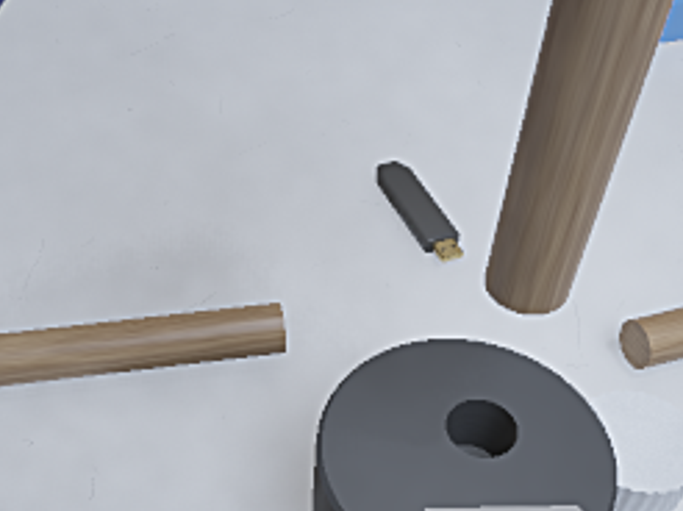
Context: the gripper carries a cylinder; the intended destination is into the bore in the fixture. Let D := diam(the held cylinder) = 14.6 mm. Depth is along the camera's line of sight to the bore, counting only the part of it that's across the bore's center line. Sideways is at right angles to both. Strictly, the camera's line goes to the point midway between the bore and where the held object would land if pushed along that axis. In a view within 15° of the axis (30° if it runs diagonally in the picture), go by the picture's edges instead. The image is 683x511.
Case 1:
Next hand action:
It's lined up and straight, so guide it straight in.
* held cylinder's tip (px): [526, 284]
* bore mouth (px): [481, 428]
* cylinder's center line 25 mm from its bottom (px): [561, 167]
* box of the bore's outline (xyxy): [445, 399, 518, 458]
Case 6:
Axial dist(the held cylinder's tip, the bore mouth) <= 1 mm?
no
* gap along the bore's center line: 43 mm
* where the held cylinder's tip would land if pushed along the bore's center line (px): [482, 428]
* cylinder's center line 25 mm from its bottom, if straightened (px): [562, 167]
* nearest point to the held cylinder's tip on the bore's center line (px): [525, 283]
